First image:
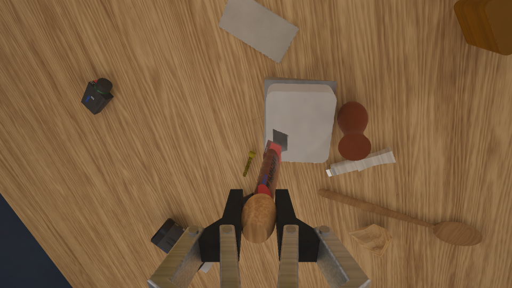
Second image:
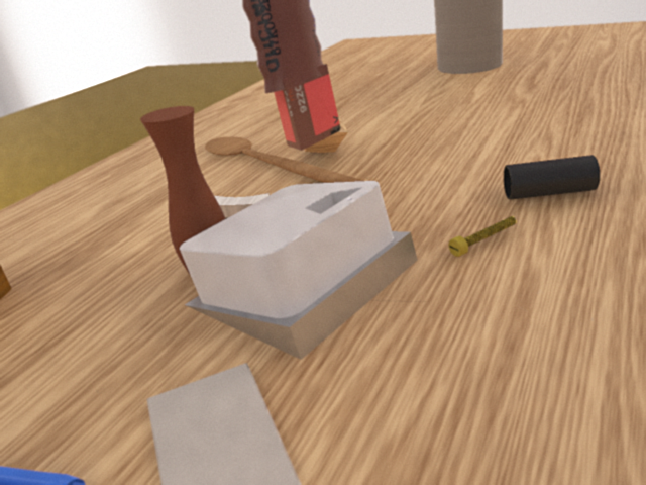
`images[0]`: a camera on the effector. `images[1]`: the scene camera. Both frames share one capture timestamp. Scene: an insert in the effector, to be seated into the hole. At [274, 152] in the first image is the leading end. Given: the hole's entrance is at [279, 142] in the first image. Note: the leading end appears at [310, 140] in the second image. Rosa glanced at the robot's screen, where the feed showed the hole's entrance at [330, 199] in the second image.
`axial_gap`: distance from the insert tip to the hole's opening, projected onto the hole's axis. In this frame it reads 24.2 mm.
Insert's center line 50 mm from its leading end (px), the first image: [264, 192]
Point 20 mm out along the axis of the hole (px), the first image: [279, 154]
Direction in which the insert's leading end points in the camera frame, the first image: [0.17, -0.46, 0.87]
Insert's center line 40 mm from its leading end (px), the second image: [282, 20]
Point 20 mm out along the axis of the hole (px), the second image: [314, 148]
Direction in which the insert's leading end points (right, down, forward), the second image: [0.22, 0.89, 0.41]
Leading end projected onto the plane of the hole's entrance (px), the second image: [330, 204]
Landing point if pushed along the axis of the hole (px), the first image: [275, 137]
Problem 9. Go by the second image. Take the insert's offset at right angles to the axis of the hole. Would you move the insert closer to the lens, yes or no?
No
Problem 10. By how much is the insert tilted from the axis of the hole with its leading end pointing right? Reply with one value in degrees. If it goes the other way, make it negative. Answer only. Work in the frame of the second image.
-3
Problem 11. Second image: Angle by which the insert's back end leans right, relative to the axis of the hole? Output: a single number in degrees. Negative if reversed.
3
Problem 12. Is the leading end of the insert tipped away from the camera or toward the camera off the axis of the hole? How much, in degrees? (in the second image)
Away, 4°
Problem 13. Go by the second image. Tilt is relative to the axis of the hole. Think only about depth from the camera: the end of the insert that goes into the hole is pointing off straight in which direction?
Away from the camera
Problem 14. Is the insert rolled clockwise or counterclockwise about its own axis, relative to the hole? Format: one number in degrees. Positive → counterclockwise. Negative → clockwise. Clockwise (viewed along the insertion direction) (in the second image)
0
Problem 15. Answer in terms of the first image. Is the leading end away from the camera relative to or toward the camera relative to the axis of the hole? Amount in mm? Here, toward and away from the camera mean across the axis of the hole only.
Toward, 4 mm
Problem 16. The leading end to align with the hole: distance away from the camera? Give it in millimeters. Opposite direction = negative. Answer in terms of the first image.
4
